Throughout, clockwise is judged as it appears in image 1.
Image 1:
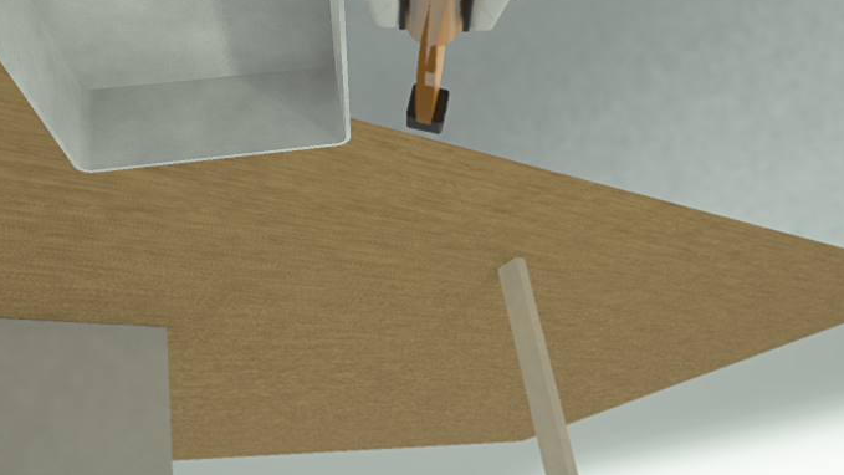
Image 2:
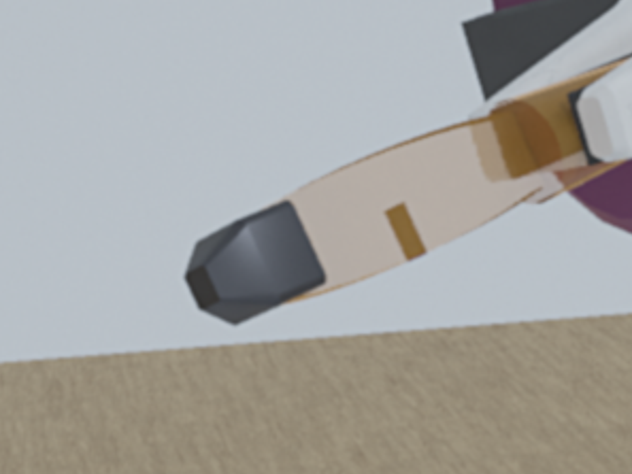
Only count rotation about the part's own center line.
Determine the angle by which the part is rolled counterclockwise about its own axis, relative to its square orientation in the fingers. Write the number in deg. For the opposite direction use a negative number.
-11
